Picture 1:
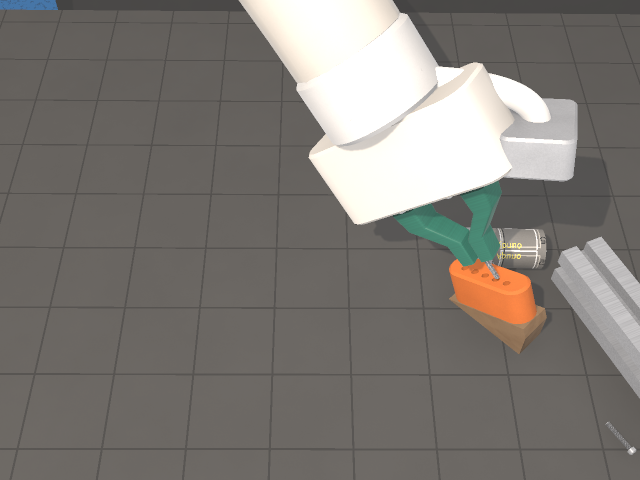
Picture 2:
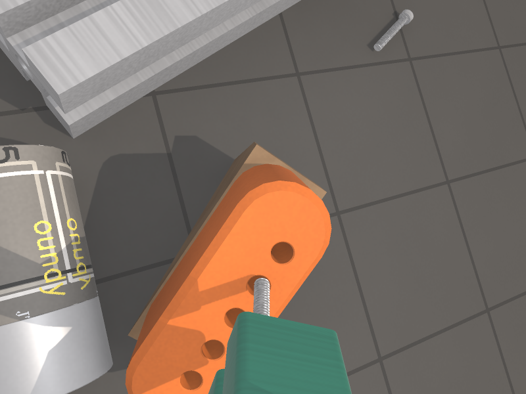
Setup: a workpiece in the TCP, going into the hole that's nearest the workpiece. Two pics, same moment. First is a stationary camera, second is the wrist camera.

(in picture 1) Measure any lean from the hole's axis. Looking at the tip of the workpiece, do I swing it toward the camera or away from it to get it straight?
Away
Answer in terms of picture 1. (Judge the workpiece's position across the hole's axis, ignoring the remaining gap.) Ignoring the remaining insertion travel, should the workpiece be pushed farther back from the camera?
Yes.
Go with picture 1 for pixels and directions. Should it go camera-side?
No.
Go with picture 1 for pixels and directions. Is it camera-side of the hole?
Yes.
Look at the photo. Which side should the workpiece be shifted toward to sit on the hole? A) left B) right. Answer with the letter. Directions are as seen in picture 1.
A
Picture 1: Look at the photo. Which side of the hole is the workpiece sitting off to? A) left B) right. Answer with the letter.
B
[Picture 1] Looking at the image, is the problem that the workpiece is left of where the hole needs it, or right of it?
It's right of it.
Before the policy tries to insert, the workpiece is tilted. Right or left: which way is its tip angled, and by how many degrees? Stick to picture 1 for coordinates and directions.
Right, 17.3 degrees
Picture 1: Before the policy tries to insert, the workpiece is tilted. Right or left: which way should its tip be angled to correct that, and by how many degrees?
Left, 17.3 degrees
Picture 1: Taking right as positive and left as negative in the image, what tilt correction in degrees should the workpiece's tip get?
-17.3°
